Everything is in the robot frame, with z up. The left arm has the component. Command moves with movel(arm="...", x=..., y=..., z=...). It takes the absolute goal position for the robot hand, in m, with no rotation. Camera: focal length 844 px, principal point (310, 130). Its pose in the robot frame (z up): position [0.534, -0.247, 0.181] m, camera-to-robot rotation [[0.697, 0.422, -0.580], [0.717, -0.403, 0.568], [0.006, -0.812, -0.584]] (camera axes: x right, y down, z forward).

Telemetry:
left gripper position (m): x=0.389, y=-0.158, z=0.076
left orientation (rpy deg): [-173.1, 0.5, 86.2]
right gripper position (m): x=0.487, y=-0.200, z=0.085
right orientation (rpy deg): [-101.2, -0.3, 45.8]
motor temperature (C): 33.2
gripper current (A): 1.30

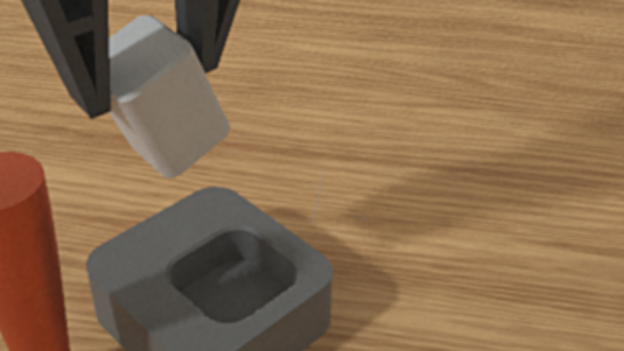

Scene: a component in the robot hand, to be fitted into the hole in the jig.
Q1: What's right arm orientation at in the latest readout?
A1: [-101.2, -0.3, 45.8]
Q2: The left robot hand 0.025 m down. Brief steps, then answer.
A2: Now at x=0.389, y=-0.158, z=0.076
Move by x=0.000, y=0.000, z=-0.025
x: 0.389 + 0.000 = 0.389
y: -0.158 + 0.000 = -0.158
z: 0.076 - 0.025 = 0.051
So: movel(arm="left", x=0.389, y=-0.158, z=0.051)
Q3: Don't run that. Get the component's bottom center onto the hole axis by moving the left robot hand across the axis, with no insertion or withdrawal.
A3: movel(arm="left", x=0.404, y=-0.156, z=0.076)
